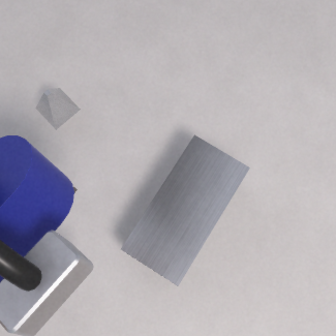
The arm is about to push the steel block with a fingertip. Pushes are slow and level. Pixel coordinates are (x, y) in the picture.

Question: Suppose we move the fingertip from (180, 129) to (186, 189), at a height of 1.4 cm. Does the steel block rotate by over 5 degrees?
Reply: Yes
